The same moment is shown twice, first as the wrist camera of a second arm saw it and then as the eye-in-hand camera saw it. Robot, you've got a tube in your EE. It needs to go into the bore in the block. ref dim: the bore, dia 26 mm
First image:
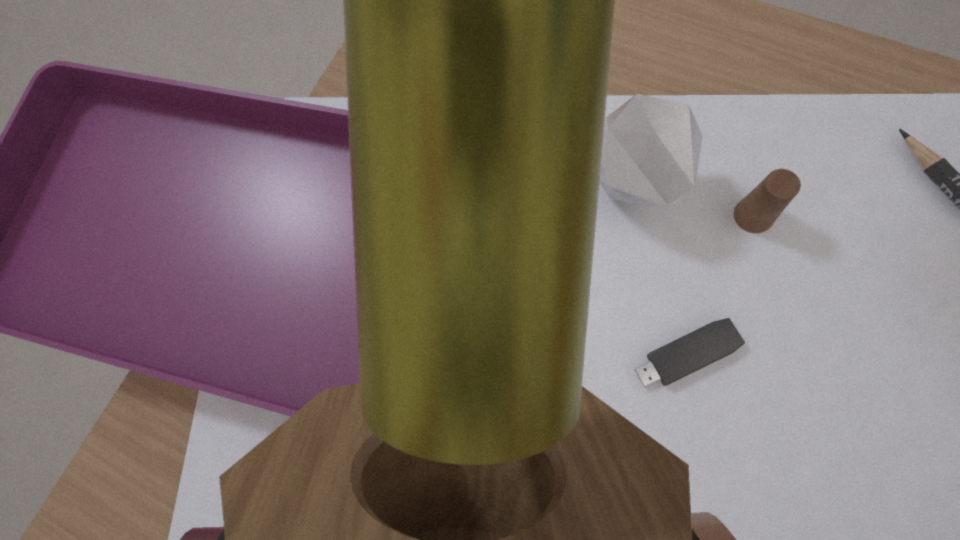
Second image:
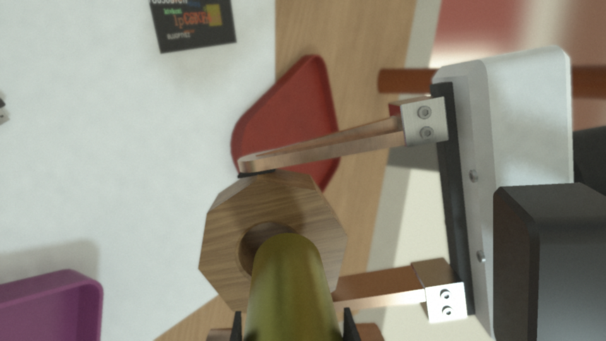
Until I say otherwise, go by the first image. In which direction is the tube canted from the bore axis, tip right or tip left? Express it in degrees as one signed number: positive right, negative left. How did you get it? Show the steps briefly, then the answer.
Tip at [470, 397]
30 mm back along its center line: [476, 130]
If it were straight, that would be at [476, 130]
The difference has a component of 0.0 px right
At about 10.01 px/mm, that's 0.0 / 10.01 = 0.0 mm
Its back end leans asin(0.0 / 30) = 0° that way
=> 0
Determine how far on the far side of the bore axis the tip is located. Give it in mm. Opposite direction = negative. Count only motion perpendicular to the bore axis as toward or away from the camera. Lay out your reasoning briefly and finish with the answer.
The first image: tip at [470, 397], bore at [459, 463]
The second image: tip at [287, 264], bore at [270, 254]
Let g be the gap along the axis, d the offset away from the first image's camera, and s the offset to the right in the first image
s ≈ 1.3 mm
In the first image it looks 7.2 mm out along the axis: 0.81 g + 0.59 d - 0.01 s = 7.2
In the second image it looks 6.6 mm across the axis (right is positive): -0.98 d - 0.19 s = 6.6
Solving: g = 14.0 mm, d = -7.0 mm
=> -7.0
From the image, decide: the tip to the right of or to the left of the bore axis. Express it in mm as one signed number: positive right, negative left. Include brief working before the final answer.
Tip at [470, 397], bore at [459, 463]
Gap along the axis ≈ 14.0 mm
Pushed straight in, it lands at [468, 498]
Its miss has a component of 10.0 px right
Scale that way ≈ 7.77 px/mm
Offset = 10.0 / 7.77 = 1.3 mm
=> +1.3
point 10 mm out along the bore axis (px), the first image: [460, 397]
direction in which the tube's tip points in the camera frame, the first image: [-0.02, 0.96, 0.29]
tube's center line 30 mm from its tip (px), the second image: [290, 314]
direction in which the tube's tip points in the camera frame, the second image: [-0.06, -0.20, 0.98]
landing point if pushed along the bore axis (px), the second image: [286, 248]
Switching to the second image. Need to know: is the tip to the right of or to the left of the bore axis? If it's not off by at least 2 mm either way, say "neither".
right
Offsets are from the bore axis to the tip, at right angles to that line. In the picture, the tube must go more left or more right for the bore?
More left
